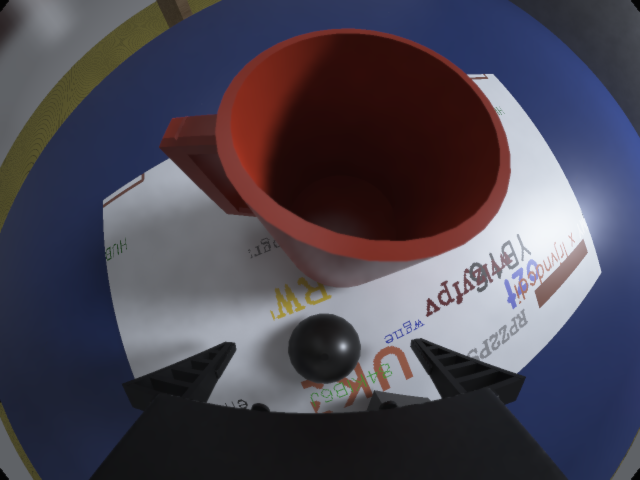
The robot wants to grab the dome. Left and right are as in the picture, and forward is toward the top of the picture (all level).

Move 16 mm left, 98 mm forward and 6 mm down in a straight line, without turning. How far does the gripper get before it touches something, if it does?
About 36 mm
